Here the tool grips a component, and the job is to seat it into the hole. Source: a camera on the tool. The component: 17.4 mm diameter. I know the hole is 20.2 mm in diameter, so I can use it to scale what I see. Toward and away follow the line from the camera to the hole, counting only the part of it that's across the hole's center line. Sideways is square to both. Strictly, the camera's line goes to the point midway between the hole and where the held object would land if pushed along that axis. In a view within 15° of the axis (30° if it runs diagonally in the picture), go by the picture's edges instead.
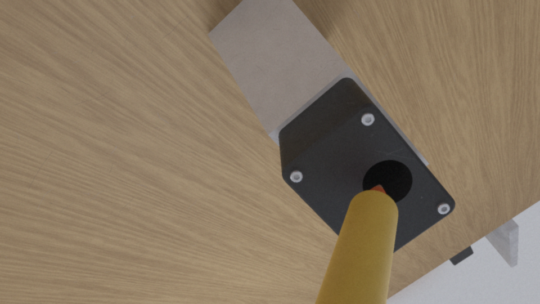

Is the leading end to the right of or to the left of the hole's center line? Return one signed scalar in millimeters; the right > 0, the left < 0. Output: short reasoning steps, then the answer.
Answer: Leading end at [379, 186], hole at [387, 182]
Gap along the axis ≈ 0.4 mm
Pushed straight in, it lands at [379, 186]
Its miss has a component of 8.8 px to the left
Scale that way ≈ 2.53 px/mm
Offset = 8.8 / 2.53 = 3.5 mm
=> -3.5
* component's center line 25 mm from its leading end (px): [372, 216]
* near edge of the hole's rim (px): [376, 163]
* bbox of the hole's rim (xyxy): [362, 159, 412, 205]
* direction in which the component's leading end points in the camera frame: [0.32, -0.36, 0.88]
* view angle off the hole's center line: 30°
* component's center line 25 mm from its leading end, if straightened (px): [396, 218]
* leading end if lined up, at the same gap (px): [387, 183]
